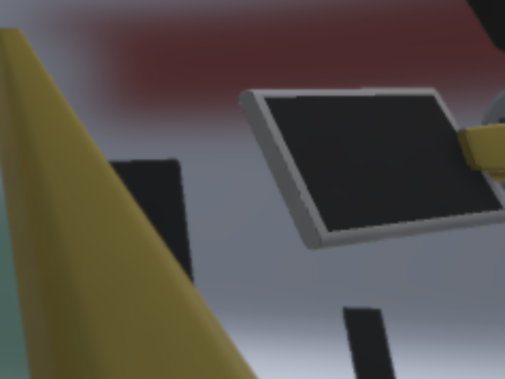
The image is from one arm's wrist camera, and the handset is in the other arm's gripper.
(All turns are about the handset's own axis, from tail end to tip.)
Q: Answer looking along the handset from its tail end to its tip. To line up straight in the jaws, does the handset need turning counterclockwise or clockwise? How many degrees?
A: 13° counterclockwise
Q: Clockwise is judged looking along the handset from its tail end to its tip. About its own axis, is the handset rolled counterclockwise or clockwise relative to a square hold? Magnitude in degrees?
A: 13° clockwise
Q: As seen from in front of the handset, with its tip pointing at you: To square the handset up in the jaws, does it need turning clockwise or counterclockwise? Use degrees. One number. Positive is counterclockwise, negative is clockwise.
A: -13
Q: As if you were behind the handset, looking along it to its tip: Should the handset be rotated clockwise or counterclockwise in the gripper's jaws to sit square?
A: Counterclockwise
